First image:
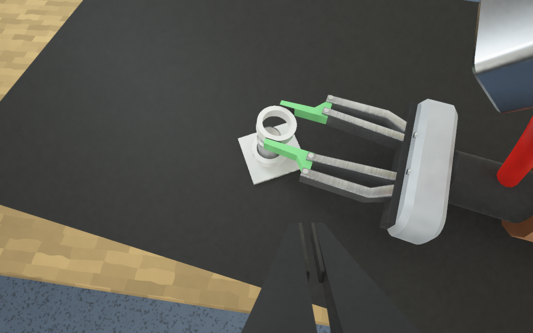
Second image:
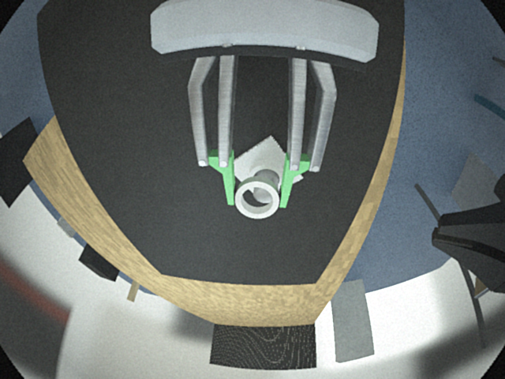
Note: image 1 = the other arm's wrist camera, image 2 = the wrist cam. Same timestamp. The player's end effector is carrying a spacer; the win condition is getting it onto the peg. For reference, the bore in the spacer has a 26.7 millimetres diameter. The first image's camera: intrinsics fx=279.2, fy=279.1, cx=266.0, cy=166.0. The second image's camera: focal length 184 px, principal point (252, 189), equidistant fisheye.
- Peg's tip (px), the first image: (268, 135)
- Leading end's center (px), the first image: (275, 128)
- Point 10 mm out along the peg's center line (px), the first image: (268, 130)
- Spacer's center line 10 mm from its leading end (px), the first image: (277, 122)
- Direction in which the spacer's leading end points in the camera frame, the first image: [-0.13, 0.38, 0.92]
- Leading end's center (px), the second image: (257, 194)
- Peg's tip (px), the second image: (266, 195)
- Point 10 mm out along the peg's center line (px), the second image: (266, 203)
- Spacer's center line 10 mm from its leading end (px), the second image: (256, 201)
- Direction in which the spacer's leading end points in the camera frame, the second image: [0.08, -0.51, 0.86]
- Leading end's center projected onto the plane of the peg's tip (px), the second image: (257, 192)
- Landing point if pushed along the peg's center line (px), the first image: (275, 130)
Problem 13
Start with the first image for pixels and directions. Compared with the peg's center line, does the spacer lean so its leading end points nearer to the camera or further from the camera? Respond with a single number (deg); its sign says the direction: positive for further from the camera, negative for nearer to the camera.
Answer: 2
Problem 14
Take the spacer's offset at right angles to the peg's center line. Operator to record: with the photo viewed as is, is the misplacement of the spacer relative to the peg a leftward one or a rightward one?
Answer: Rightward
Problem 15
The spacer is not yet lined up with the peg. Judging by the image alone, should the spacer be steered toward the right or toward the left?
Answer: Toward the left
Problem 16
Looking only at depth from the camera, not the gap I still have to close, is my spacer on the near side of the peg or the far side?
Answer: It's on the far side.
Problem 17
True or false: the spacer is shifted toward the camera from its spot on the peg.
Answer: False
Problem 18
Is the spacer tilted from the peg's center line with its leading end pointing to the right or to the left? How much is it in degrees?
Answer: 10° left
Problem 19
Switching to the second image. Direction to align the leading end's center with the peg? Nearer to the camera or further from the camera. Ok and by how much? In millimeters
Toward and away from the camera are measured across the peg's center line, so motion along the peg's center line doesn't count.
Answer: 4 mm further
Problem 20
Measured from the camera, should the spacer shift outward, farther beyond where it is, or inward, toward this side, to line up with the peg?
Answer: Outward
